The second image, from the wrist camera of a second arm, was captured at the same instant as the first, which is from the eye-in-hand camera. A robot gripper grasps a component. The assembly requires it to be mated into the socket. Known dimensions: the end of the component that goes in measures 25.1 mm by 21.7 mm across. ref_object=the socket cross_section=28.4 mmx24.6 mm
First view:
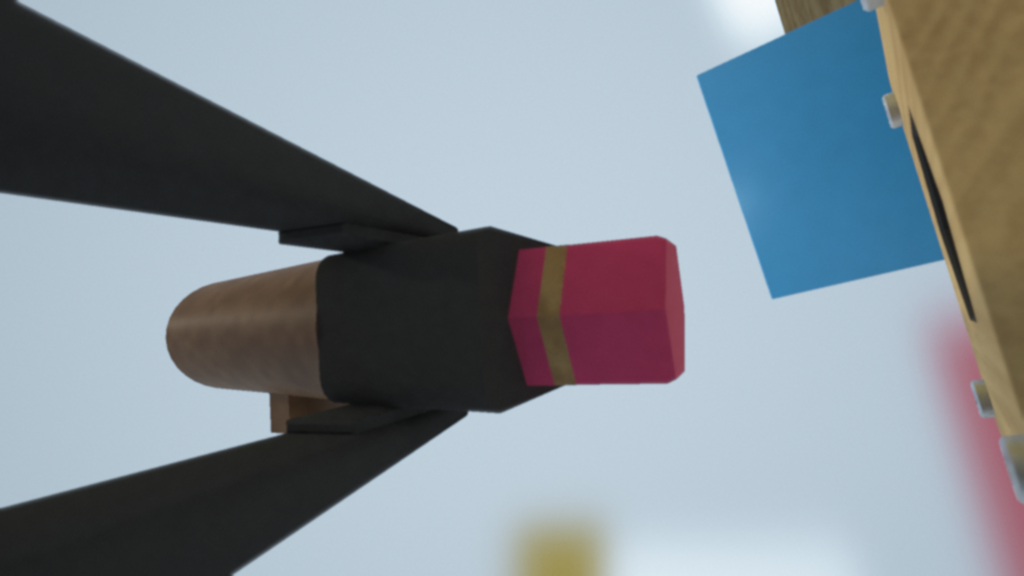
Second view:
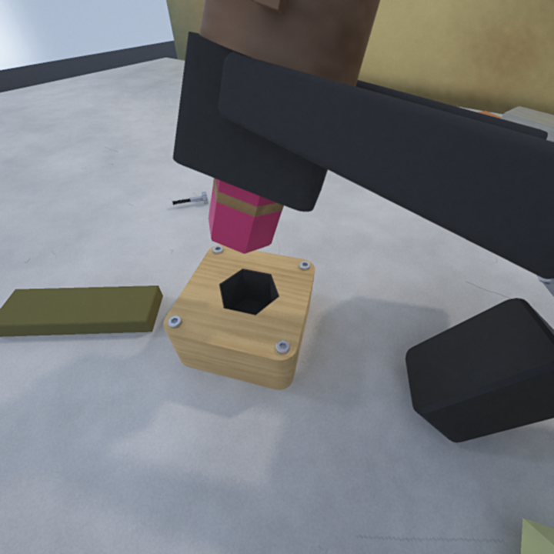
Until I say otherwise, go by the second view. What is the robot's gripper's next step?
Tilt the component's rear end 16° left and 4° towards the camera, pivoting on its tip. Roll it 2° counterclockwise, as seen from its rear end. Shift the component 1.5 mm right and 2.6 mm away from the camera. Then slide it straight in.
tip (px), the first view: [676, 308]
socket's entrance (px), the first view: [941, 218]
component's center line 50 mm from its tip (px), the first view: [401, 324]
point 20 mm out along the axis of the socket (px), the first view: [772, 263]
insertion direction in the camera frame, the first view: [0.80, -0.24, -0.55]
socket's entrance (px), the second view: [248, 290]
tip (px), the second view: [239, 233]
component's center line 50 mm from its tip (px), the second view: [275, 73]
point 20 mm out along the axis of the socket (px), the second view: [245, 258]
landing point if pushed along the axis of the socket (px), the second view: [245, 294]
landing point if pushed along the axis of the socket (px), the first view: [948, 242]

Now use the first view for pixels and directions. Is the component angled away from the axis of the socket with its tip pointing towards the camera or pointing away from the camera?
away
